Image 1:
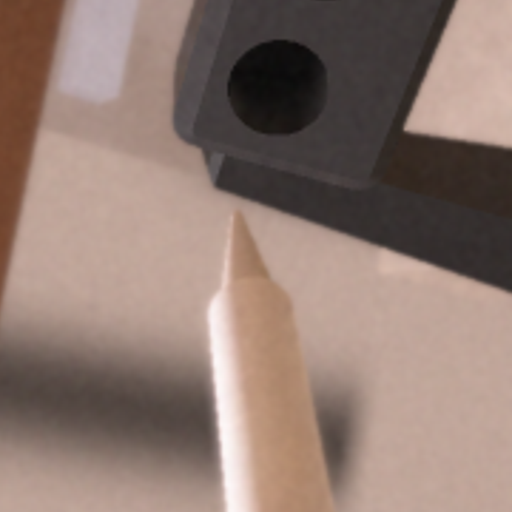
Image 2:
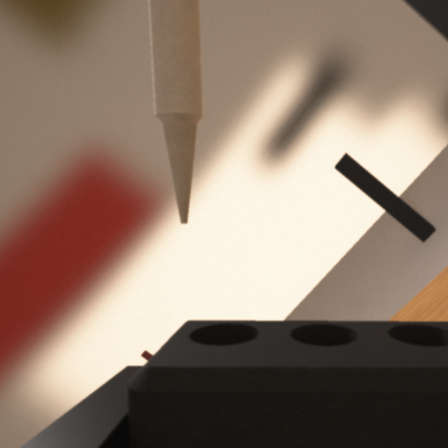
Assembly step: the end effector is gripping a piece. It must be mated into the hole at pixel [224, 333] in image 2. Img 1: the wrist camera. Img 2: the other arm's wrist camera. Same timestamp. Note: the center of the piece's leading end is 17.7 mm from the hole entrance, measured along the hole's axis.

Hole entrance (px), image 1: [278, 88]
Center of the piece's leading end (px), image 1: [236, 214]
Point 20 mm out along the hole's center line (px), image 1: [291, 170]
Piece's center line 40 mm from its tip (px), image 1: [279, 498]
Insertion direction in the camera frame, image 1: [-0.04, -0.53, 0.85]
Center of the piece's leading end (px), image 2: [184, 223]
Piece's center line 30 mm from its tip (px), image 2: [175, 29]
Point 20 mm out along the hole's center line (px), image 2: [223, 210]
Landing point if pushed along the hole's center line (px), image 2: [186, 327]
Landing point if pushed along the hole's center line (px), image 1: [232, 138]
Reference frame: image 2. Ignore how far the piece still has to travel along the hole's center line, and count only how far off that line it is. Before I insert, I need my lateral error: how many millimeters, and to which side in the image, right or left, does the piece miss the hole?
6.3 mm, left
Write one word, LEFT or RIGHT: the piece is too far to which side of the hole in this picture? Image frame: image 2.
LEFT
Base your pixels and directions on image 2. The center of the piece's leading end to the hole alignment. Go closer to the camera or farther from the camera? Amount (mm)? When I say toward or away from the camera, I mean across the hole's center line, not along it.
Closer, 4.6 mm
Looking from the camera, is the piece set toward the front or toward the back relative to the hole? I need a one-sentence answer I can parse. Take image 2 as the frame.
It is set toward the back.
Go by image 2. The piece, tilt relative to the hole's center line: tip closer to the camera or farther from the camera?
Farther
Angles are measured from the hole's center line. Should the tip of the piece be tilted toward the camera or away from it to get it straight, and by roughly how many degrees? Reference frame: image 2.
Toward the camera, 3°
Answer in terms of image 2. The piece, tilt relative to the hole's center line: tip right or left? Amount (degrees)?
Right, 1°
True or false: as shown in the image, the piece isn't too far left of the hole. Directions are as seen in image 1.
False
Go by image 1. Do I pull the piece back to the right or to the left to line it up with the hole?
right
